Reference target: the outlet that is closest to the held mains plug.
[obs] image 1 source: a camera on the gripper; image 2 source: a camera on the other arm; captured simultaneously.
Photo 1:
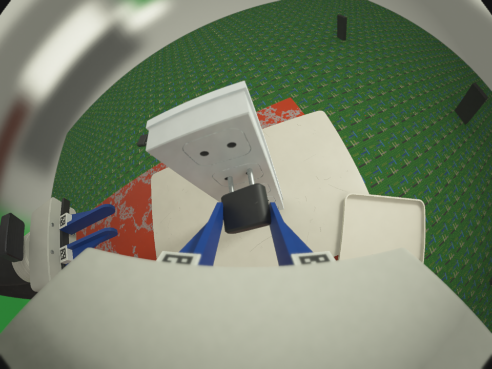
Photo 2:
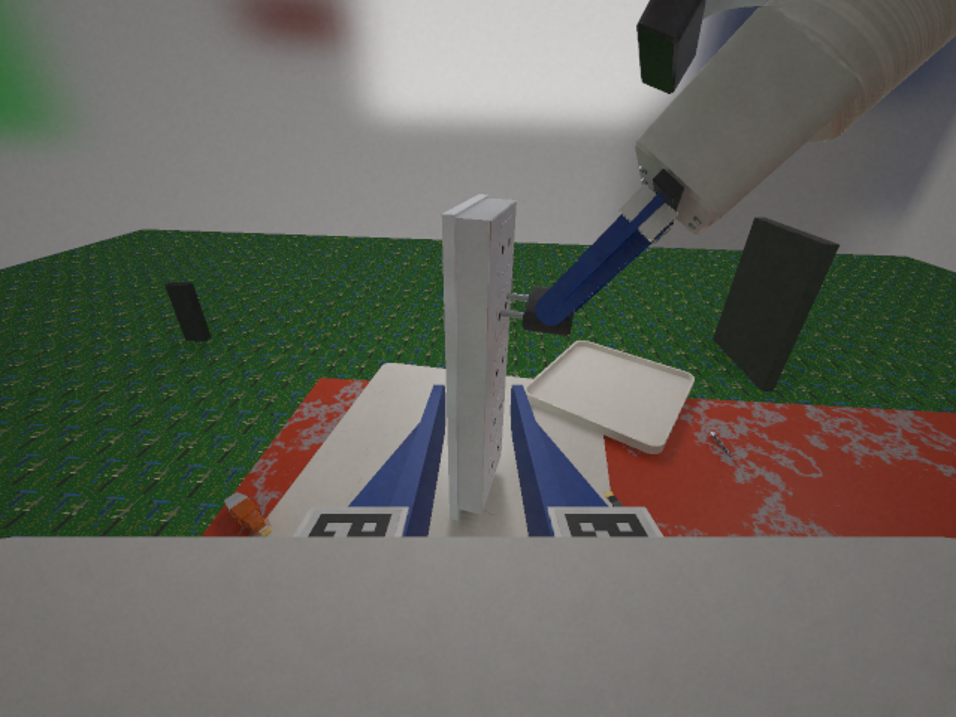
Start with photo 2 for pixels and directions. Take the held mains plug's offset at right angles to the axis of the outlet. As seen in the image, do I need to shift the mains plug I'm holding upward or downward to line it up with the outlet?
downward
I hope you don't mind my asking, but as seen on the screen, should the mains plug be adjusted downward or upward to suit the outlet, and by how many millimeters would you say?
Downward, 4.5 mm
